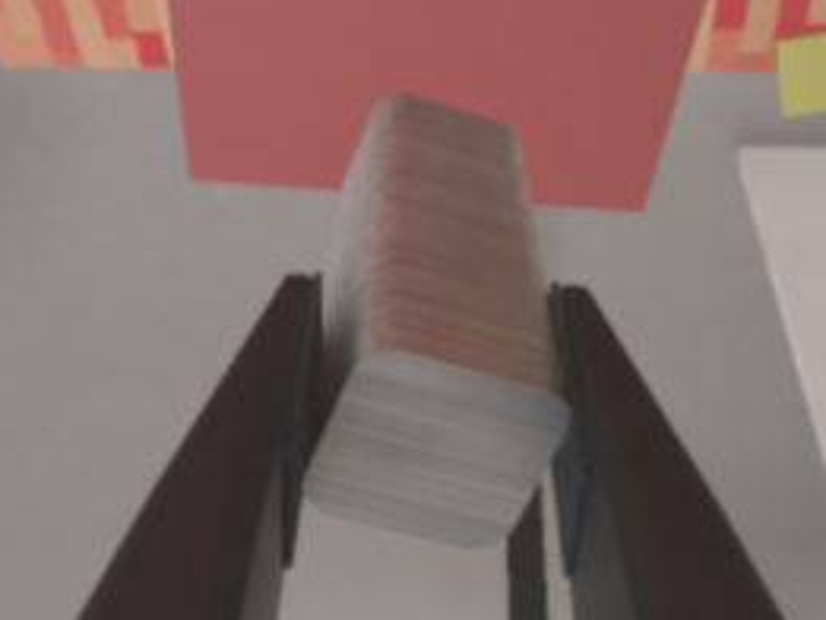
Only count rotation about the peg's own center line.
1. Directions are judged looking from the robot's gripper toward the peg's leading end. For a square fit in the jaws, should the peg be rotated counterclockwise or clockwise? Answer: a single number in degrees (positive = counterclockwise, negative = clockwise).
17.7
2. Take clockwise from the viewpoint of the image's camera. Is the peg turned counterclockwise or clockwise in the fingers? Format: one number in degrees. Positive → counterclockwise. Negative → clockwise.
-17.7
